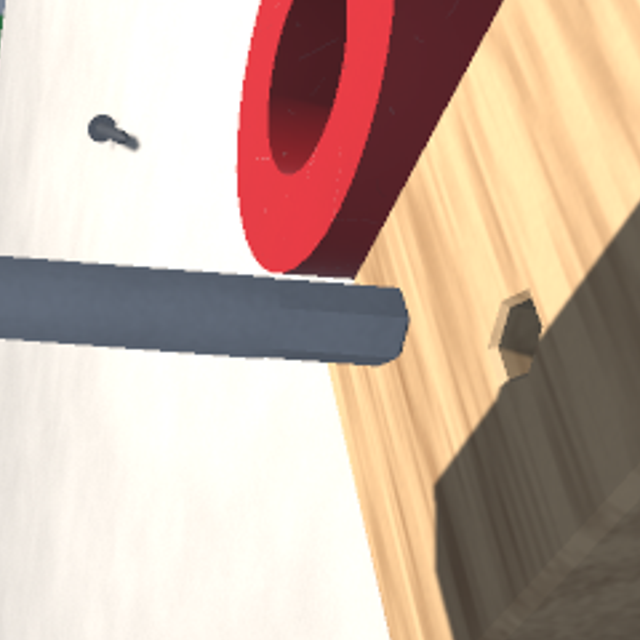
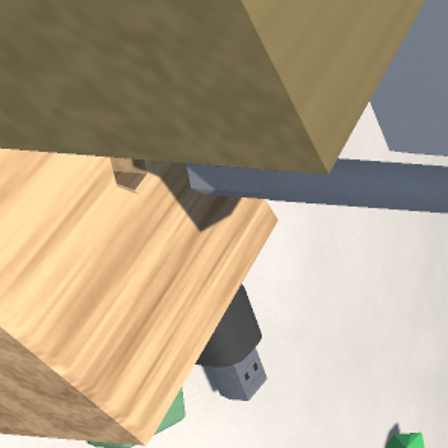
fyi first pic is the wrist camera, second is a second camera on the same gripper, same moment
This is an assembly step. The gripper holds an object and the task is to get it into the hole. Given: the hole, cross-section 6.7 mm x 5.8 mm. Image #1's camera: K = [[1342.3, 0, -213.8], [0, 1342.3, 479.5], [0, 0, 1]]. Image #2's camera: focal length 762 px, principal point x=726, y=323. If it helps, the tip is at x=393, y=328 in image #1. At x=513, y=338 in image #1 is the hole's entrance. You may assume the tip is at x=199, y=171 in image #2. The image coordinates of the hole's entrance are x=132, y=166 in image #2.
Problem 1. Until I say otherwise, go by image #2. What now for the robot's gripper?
It's lined up and straight, so push it straight in.
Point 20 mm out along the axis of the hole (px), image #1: x=255, y=317
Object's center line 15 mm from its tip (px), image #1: x=200, y=313
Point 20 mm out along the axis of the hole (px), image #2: x=277, y=178
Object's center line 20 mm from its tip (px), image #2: x=344, y=182
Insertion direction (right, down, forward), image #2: [-1.00, -0.08, 0.01]
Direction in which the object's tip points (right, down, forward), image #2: [-1.00, -0.07, 0.01]
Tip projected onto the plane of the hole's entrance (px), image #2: x=132, y=166
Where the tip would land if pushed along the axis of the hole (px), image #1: x=514, y=337
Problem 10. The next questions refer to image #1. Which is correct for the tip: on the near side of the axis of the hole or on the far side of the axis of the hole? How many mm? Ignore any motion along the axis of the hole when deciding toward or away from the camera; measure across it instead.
0.0 mm
